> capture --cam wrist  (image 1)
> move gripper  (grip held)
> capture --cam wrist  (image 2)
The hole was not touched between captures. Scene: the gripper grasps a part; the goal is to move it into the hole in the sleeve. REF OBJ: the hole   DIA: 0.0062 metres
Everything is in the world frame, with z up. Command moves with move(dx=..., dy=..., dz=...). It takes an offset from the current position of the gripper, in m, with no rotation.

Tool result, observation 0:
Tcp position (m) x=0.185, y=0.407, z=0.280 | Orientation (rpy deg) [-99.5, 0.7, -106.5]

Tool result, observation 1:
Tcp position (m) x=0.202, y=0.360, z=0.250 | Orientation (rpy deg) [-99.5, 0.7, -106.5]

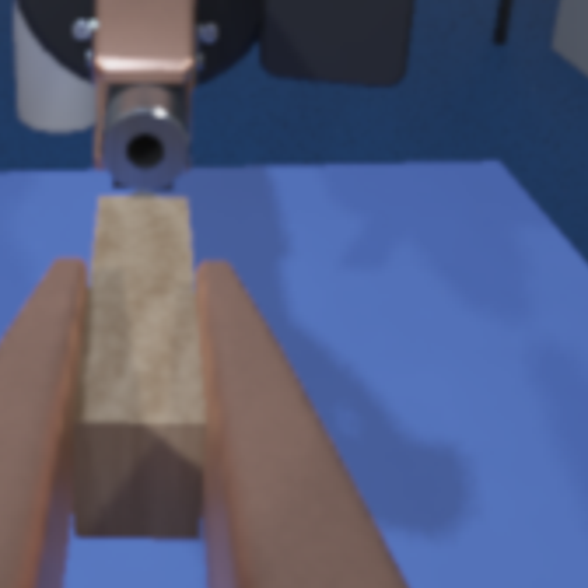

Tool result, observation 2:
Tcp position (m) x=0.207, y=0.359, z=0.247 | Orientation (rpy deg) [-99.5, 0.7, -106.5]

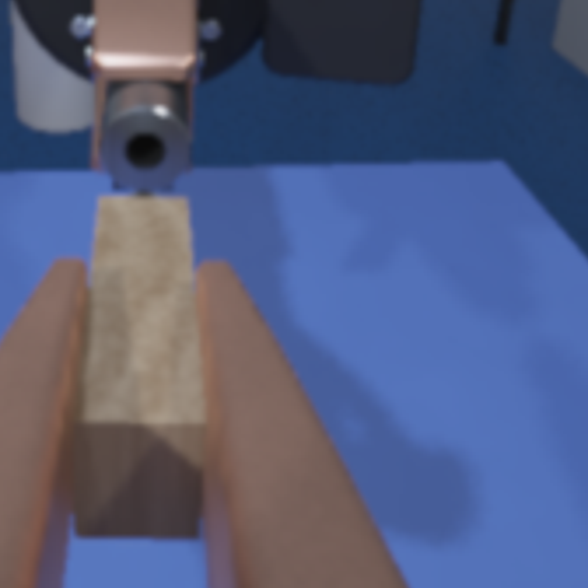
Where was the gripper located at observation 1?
x=0.202, y=0.360, z=0.250
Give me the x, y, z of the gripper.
x=0.207, y=0.359, z=0.247
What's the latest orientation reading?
[-99.5, 0.7, -106.5]
